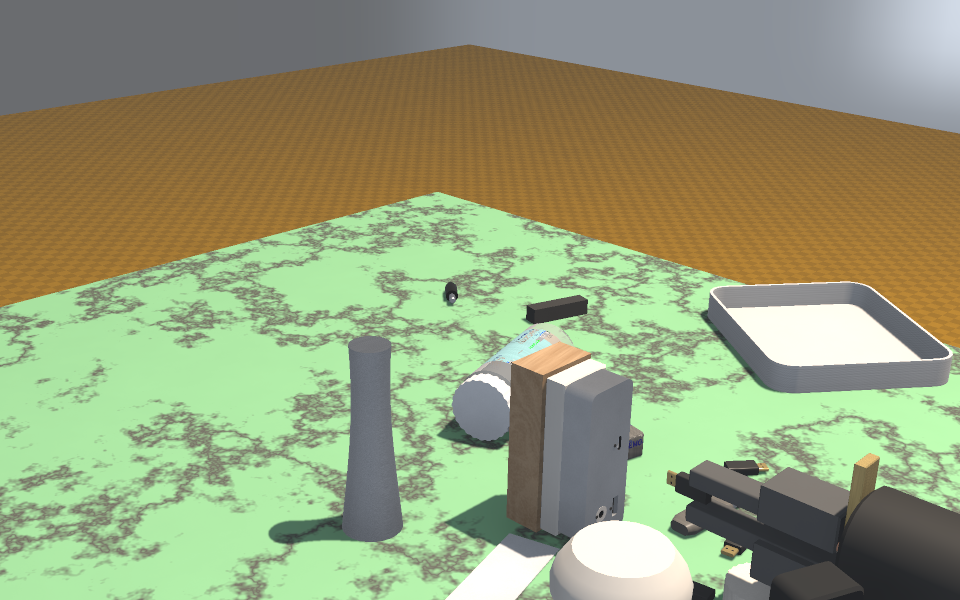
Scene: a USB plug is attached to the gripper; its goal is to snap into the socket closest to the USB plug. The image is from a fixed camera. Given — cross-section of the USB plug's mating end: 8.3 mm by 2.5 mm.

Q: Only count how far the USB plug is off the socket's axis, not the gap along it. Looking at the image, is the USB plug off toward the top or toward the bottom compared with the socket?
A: It's off toward the bottom of the image.

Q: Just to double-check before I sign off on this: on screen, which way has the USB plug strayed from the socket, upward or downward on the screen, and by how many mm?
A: Downward, 6.5 mm

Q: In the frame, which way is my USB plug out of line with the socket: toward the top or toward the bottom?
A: bottom
